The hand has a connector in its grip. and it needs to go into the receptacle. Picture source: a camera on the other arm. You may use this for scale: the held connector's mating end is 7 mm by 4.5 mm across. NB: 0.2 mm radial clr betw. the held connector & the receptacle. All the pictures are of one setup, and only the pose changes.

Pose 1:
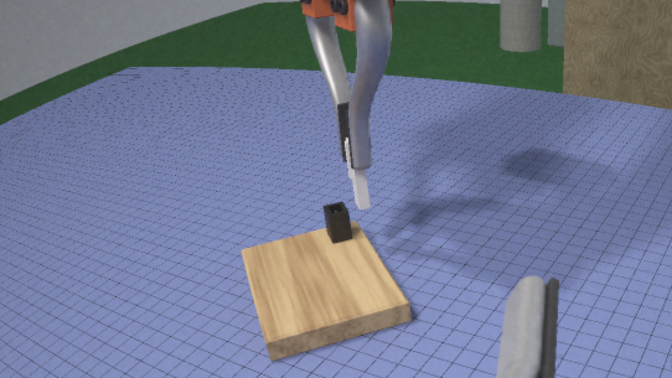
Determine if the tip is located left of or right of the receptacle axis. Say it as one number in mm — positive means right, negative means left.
+11.3

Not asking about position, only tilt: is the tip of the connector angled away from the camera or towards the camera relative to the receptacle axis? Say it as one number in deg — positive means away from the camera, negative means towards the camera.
+0.5

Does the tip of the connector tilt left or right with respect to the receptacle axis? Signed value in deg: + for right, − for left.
+0.9

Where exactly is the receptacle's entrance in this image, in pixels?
[335, 208]

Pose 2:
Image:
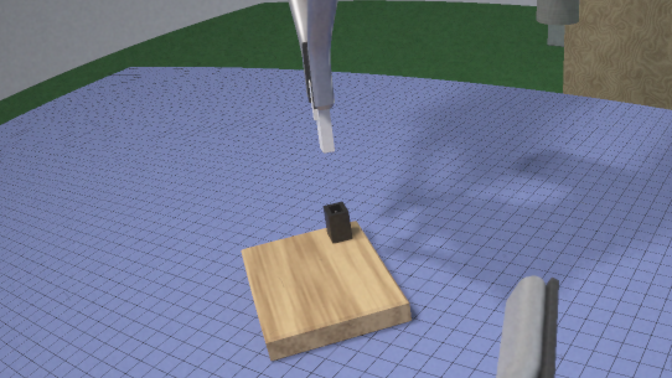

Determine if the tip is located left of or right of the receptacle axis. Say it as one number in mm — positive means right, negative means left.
0.0

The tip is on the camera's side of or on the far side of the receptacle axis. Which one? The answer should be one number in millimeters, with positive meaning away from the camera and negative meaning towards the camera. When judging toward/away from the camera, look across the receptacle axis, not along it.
0.0

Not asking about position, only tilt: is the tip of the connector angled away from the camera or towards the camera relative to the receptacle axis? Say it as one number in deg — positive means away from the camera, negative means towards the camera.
0.0

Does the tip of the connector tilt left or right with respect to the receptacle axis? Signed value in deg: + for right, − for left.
0.0

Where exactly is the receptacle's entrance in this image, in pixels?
[335, 208]

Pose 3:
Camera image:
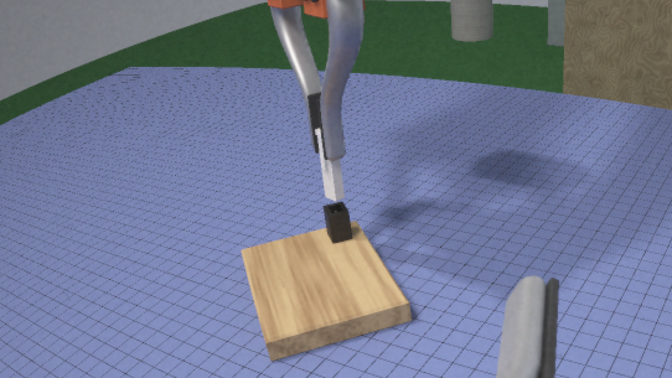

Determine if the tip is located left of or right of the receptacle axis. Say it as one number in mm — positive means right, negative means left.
+0.4

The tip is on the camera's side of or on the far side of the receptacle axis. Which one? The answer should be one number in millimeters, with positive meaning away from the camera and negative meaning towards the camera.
-2.6

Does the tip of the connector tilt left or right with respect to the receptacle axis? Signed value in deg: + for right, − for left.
-0.7

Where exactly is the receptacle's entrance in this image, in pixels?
[335, 208]

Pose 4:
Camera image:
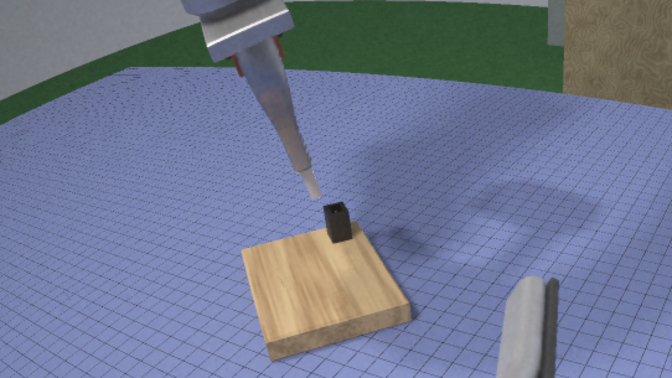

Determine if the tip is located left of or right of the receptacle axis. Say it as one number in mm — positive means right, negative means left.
-7.1

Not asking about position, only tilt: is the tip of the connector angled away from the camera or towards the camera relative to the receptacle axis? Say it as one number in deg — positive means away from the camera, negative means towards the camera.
+16.1

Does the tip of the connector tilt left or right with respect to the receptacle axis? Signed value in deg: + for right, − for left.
+11.3

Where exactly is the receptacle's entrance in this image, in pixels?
[335, 208]

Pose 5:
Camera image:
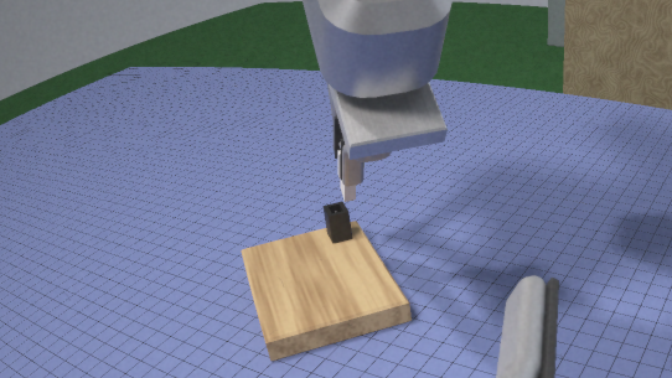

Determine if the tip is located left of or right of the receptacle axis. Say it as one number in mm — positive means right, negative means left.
+5.8

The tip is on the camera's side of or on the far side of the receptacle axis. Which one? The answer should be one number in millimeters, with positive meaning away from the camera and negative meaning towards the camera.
-10.2

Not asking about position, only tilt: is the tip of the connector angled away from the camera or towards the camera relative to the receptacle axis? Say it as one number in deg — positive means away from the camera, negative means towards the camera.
+34.2

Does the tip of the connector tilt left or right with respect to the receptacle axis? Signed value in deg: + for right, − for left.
-4.0

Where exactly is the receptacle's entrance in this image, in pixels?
[335, 208]

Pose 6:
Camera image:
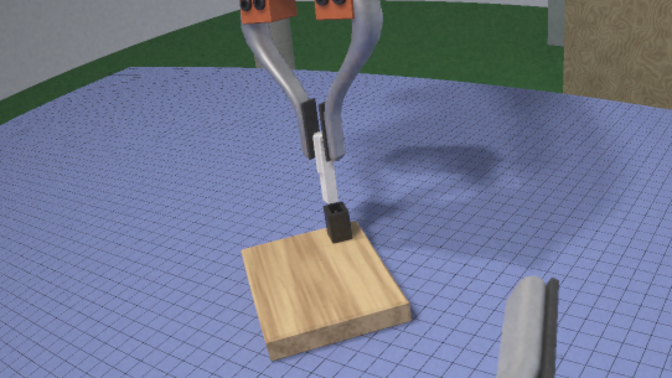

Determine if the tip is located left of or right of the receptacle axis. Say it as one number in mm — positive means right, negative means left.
-1.6

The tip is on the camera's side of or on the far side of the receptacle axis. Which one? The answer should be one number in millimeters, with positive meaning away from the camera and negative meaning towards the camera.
+6.5

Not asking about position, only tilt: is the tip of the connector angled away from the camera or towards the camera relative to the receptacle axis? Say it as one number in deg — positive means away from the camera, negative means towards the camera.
-5.4

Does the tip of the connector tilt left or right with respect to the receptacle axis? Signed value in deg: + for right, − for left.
-0.5

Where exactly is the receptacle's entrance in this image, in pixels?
[335, 208]

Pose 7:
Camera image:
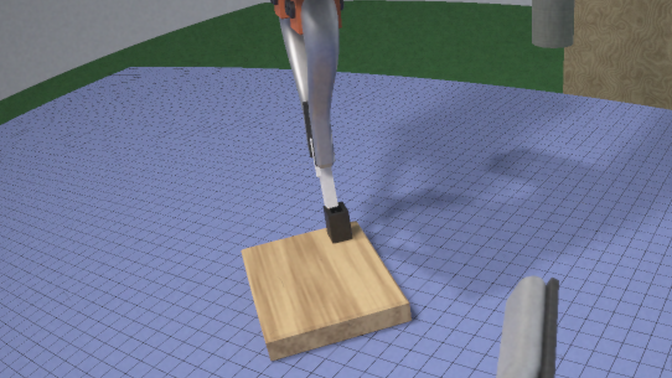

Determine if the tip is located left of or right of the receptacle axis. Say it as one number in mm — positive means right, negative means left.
-1.6

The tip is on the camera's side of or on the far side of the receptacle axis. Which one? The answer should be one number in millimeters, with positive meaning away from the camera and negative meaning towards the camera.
+1.2

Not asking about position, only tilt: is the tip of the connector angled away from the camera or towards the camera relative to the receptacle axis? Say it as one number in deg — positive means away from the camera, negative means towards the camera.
-12.9

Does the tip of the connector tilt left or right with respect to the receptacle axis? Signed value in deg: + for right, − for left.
+2.2

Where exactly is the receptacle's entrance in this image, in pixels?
[335, 208]
